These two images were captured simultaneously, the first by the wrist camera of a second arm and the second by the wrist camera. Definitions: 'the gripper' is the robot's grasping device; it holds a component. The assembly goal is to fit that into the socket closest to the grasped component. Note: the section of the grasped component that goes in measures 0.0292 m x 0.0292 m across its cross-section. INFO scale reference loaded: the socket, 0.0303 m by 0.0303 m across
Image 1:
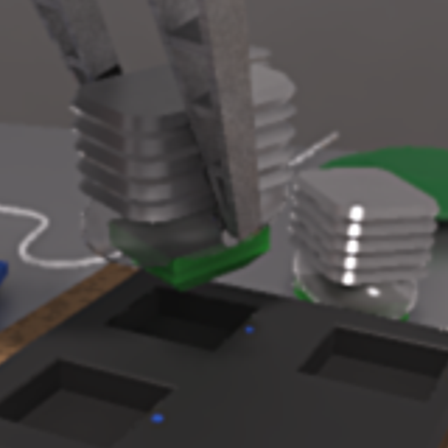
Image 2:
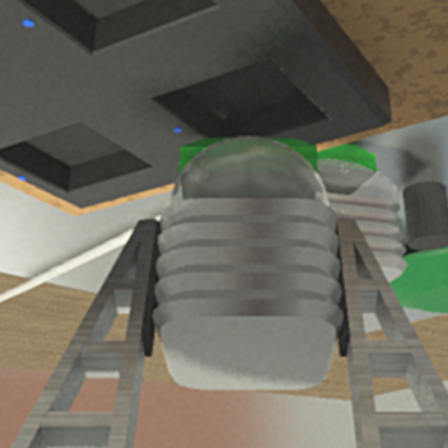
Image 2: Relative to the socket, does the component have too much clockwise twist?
Yes.
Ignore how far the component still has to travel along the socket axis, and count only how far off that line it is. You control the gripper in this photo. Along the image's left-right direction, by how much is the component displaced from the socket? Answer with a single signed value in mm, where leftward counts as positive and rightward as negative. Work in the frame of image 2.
-1.0 mm
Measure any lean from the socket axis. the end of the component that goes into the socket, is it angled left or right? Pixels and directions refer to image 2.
right
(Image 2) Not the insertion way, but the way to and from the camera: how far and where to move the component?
2.0 mm closer to the camera
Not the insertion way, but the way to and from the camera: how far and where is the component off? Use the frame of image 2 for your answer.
2.0 mm too far from the camera
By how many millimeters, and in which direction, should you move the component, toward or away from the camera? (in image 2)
2.0 mm toward the camera
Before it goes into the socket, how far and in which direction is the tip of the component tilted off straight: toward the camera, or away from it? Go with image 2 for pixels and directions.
7° away from the camera
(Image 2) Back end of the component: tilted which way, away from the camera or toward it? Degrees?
Toward the camera, 7°
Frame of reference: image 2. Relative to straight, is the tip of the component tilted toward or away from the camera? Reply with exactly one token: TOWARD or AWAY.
AWAY
